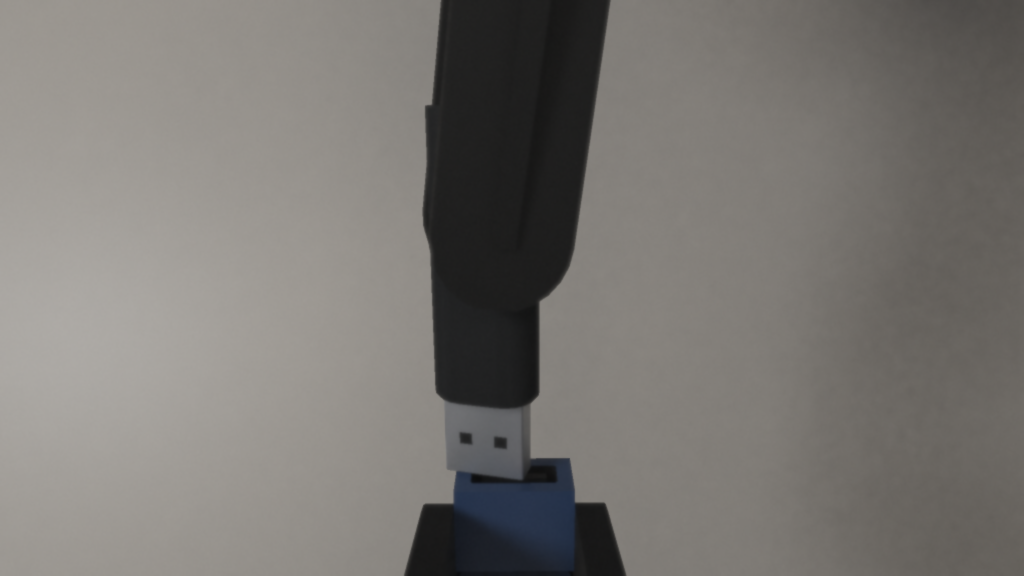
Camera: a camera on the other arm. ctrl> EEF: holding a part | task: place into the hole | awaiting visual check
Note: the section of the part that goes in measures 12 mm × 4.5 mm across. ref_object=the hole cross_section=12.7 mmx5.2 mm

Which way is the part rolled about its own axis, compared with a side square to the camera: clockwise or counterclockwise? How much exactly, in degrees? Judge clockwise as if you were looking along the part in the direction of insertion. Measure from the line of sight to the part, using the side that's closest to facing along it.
19 degrees clockwise

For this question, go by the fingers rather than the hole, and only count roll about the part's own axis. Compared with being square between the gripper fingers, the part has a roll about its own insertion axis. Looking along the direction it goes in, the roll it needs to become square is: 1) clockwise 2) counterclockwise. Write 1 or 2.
2

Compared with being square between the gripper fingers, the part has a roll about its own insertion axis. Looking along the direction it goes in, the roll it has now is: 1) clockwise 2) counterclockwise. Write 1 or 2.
1

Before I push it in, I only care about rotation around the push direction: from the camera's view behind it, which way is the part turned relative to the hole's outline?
Clockwise

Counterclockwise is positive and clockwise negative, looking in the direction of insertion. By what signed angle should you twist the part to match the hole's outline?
+16°

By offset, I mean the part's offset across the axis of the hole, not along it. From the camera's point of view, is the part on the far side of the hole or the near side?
The far side
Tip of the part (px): (488, 468)
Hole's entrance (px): (514, 474)
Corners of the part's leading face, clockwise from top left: (456, 456), (531, 466), (523, 481), (445, 470)
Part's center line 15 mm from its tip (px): (486, 374)
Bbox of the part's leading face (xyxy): [445, 456, 531, 481]
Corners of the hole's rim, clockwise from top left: (472, 466), (555, 465), (558, 483), (470, 483)
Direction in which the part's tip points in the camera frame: [0.01, 0.97, 0.26]
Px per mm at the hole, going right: 6.8
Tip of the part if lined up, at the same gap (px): (514, 473)
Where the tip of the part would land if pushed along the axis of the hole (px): (488, 469)
